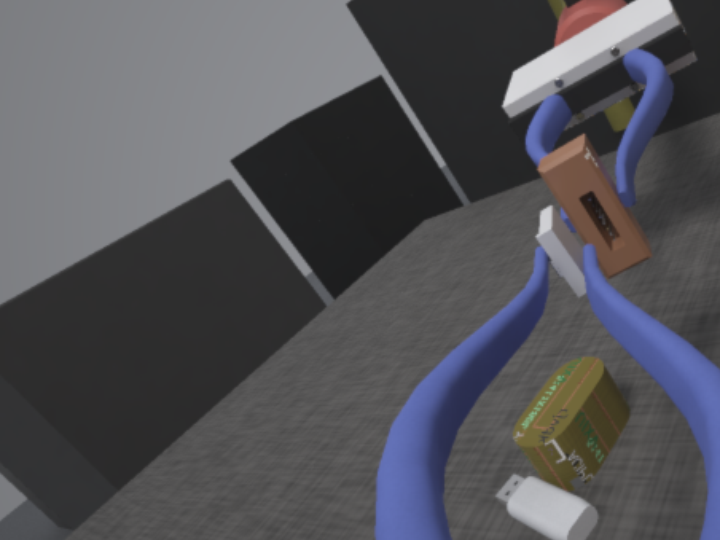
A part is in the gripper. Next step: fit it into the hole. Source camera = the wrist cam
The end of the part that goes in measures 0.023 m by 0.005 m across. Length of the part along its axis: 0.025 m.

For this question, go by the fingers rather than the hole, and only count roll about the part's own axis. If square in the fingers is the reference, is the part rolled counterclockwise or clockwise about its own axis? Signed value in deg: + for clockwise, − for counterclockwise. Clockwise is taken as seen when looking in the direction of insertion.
-30

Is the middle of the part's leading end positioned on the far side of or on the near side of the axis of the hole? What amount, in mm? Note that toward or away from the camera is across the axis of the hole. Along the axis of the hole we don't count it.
far side, 5 mm

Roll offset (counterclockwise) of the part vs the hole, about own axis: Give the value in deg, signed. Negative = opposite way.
2

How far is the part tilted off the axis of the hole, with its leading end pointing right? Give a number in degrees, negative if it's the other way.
-3

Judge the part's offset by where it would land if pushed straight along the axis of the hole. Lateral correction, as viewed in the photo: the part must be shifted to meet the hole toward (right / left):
Right

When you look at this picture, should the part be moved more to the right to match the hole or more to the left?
right

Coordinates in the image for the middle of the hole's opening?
(602, 221)

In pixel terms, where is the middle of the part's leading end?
(564, 233)

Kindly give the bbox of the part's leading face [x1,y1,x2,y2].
[540, 204, 587, 262]

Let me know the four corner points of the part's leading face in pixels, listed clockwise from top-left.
(540, 211), (552, 204), (587, 255), (575, 262)

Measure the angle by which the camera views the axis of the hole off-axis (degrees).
21 deg

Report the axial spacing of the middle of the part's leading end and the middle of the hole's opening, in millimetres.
1 mm

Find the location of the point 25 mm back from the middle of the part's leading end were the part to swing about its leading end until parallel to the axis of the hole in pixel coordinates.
(560, 264)

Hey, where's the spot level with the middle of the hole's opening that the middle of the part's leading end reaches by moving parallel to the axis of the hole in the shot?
(564, 233)
